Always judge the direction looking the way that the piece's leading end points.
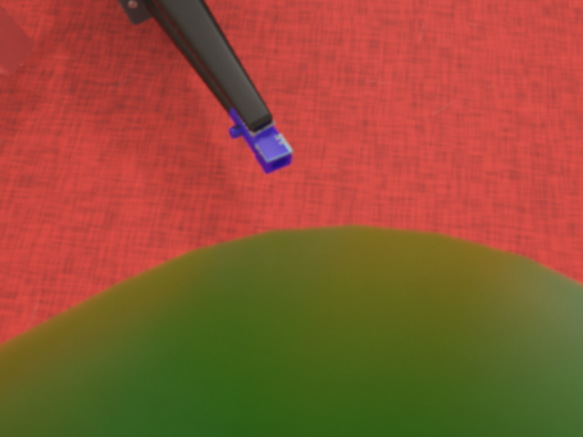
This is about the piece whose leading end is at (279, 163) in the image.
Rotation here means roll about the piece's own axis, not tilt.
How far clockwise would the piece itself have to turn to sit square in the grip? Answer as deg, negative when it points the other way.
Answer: 14.6
